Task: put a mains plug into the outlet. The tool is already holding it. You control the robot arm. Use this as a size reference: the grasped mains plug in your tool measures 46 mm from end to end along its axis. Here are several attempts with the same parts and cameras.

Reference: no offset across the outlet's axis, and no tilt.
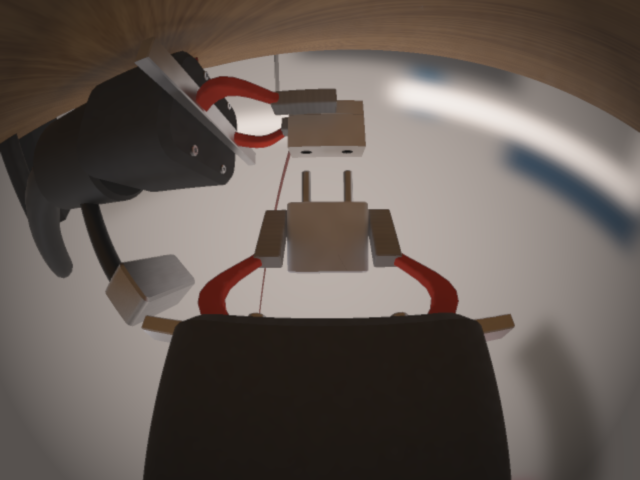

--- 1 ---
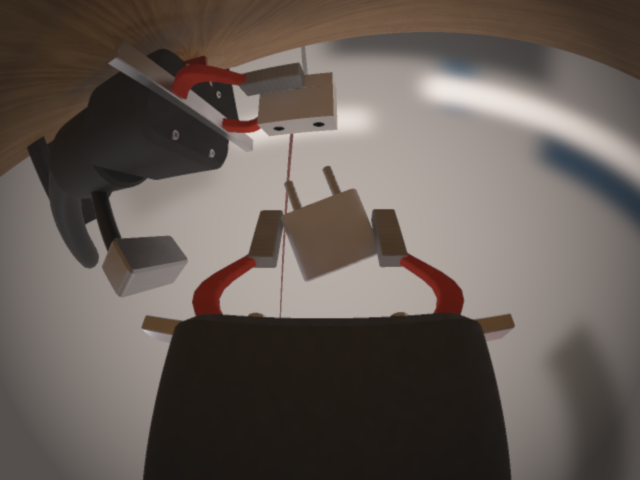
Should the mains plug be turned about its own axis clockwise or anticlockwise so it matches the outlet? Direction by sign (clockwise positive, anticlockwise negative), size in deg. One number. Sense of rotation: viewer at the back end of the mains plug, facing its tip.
-8.1

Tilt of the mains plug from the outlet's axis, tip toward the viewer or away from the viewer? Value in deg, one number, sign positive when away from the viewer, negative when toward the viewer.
6.5

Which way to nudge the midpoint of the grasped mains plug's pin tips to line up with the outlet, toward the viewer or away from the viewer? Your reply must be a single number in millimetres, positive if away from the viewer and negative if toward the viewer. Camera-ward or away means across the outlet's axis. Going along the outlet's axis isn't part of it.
-6

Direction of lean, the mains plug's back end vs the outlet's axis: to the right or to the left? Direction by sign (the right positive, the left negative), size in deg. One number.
20.0

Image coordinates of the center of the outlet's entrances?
[298, 126]

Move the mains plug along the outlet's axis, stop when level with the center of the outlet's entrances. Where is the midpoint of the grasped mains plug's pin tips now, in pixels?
[307, 131]

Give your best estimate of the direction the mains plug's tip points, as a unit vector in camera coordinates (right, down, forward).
[-0.36, -0.93, 0.07]

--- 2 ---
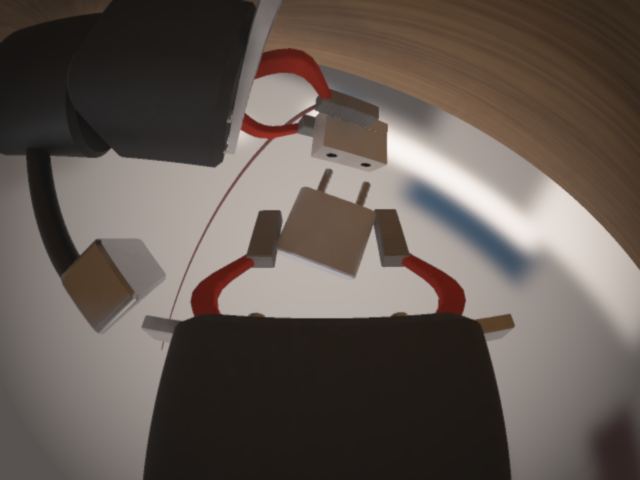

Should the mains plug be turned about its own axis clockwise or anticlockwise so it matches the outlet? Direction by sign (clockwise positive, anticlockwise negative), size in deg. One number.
24.3

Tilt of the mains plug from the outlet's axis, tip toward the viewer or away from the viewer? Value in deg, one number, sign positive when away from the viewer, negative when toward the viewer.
12.5

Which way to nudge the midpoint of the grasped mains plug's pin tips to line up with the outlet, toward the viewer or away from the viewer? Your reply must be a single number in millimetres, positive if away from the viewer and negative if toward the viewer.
0

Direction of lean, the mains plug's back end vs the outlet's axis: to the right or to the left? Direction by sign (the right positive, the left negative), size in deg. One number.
-14.2

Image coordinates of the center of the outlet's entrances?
[349, 160]

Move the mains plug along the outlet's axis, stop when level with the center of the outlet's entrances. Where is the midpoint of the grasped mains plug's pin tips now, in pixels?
[349, 160]

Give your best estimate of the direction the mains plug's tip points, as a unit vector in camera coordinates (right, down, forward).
[0.35, -0.90, 0.25]

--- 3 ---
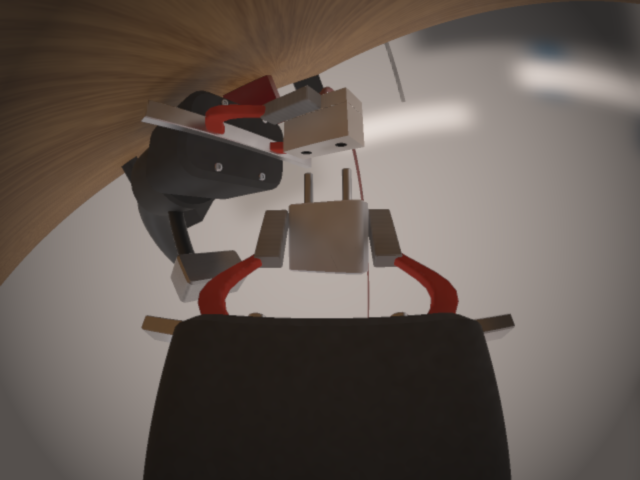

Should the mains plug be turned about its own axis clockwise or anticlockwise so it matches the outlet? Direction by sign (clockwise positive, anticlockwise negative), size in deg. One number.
-8.8

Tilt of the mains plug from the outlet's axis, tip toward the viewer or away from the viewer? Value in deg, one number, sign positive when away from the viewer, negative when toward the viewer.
0.0

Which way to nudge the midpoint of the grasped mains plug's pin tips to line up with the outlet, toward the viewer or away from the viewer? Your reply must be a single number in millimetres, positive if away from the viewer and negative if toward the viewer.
-2

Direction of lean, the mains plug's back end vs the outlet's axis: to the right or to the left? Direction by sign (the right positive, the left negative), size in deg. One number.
0.0

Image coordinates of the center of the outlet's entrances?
[322, 148]

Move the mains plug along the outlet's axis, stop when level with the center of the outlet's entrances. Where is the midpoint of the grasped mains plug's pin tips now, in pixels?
[326, 150]

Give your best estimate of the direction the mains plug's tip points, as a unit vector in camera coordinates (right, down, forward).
[-0.01, -1.00, -0.01]

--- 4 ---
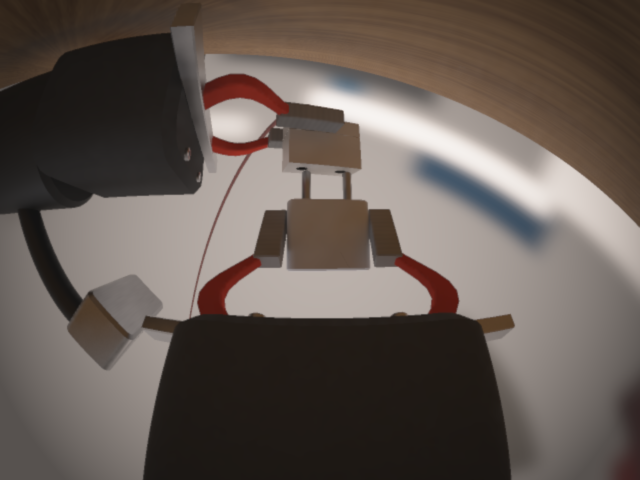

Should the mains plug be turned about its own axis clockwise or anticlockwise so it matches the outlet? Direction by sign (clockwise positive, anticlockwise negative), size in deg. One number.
14.6

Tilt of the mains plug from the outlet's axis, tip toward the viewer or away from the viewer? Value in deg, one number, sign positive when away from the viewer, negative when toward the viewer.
7.3

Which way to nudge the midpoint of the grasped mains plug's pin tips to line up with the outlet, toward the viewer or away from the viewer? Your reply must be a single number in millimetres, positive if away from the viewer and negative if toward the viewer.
0

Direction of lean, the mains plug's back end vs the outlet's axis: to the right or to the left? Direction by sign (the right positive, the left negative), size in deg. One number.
0.0

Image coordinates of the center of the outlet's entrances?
[321, 170]

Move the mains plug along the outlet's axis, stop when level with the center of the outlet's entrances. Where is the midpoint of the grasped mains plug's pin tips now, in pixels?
[326, 170]

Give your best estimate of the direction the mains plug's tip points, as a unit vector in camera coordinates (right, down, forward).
[-0.01, -0.99, 0.14]

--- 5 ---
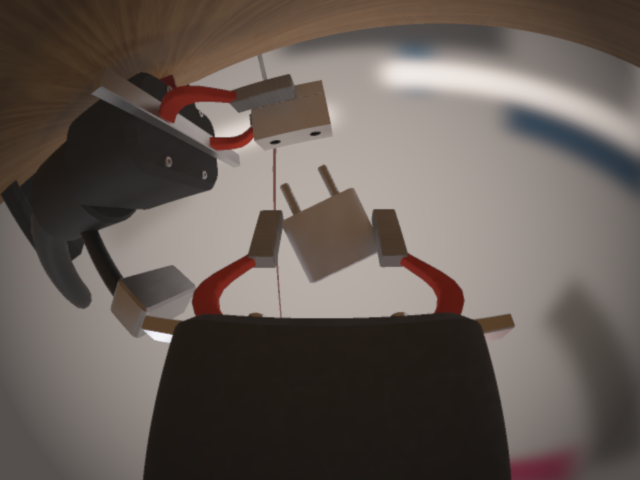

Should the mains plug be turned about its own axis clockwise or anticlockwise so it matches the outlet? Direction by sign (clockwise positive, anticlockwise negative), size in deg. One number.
-3.9

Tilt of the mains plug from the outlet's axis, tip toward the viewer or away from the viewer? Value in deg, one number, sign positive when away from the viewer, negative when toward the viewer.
-1.3

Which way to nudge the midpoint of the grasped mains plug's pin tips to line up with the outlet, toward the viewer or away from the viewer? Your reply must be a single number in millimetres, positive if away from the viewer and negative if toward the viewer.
-2

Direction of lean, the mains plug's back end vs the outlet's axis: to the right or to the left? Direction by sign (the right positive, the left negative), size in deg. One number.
16.3

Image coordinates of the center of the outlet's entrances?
[295, 137]

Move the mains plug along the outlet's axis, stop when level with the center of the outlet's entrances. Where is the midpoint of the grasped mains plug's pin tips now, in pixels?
[296, 139]

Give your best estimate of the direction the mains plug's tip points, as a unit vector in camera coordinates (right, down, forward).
[-0.43, -0.90, -0.05]

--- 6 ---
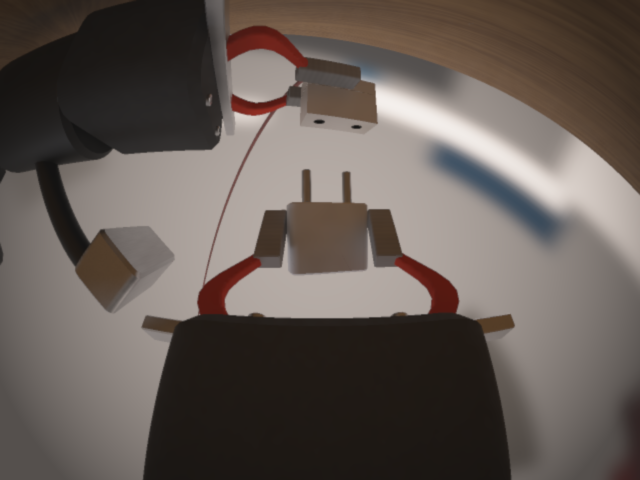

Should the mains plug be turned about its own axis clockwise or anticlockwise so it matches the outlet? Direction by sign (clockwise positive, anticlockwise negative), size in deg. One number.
0.4

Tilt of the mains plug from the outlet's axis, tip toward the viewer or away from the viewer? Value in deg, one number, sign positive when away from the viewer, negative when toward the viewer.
-0.5

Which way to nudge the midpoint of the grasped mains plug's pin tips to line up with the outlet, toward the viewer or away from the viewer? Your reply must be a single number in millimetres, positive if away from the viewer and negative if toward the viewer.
2

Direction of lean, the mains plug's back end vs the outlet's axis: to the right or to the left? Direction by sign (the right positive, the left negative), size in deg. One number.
1.4

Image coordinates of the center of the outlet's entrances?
[338, 124]

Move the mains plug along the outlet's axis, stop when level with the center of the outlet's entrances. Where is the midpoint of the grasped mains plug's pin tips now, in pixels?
[327, 122]

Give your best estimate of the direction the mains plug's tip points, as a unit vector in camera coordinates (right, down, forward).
[-0.01, -1.00, -0.05]

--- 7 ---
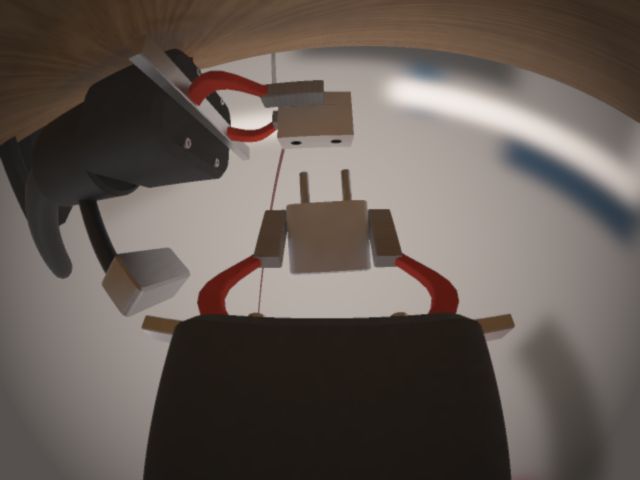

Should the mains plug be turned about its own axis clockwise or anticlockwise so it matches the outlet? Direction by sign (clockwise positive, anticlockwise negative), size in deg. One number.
0.0

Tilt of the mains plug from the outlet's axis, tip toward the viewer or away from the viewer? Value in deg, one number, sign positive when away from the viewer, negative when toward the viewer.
-0.2

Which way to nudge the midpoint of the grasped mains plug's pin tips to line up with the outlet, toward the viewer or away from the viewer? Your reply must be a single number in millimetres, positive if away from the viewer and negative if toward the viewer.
1

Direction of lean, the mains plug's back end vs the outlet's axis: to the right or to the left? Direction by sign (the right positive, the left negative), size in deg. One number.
1.9

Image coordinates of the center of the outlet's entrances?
[316, 142]

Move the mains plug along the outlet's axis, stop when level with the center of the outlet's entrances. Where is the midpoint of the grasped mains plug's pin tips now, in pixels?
[323, 140]

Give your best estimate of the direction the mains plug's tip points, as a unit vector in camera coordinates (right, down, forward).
[-0.06, -1.00, -0.01]
